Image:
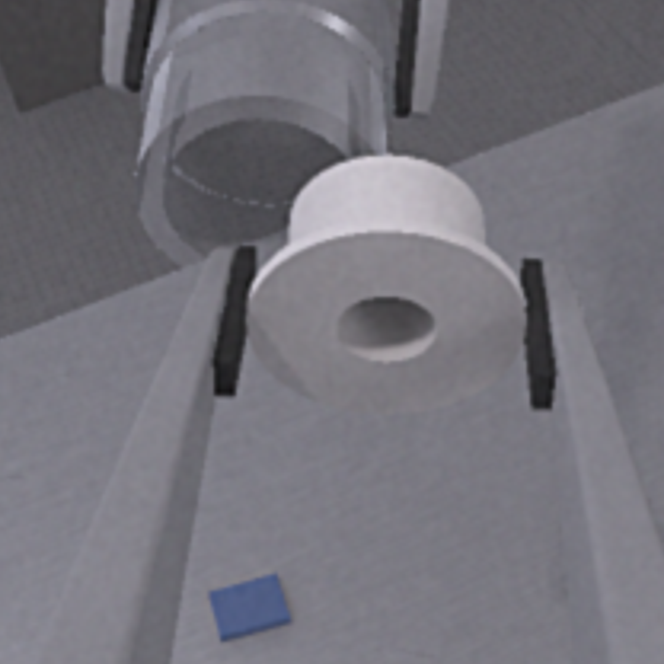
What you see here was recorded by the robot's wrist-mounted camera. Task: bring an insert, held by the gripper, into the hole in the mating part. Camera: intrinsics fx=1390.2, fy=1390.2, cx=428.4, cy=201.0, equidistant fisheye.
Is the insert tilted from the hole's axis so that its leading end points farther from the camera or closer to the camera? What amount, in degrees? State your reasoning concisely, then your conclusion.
Leading end at (386, 227)
10 mm back along its center line: (386, 283)
If it were straight, that would be at (389, 279)
The difference has a component of 4.4 px farther from the camera
At about 5.81 px/mm, that's 4.4 / 5.81 = 0.8 mm
Its tail end leans asin(0.8 / 10) = 5° that way, so its leading end points closer to the camera
So: Closer, 5°
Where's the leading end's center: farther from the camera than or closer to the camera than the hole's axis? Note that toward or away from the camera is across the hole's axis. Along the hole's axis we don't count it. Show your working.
Leading end at (386, 227), hole at (261, 199)
Gap along the axis ≈ 1.1 mm
Pushed straight in, it lands at (386, 221)
Its miss has a component of 21.3 px farther from the camera
Scale that way ≈ 5.86 px/mm
Offset = 21.3 / 5.86 = 3.6 mm
So: Farther
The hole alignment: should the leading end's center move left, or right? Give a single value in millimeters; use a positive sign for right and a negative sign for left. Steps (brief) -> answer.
Leading end at (386, 227), hole at (261, 199)
Gap along the axis ≈ 1.1 mm
Pushed straight in, it lands at (386, 221)
Its miss has a component of 125.8 px right
Scale that way ≈ 7.67 px/mm
Offset = 125.8 / 7.67 = 16.4 mm
So: -16.4
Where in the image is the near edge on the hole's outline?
(259, 118)
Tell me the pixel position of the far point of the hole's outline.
(263, 272)
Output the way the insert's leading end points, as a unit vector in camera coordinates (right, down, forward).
[-0.02, -0.70, 0.72]
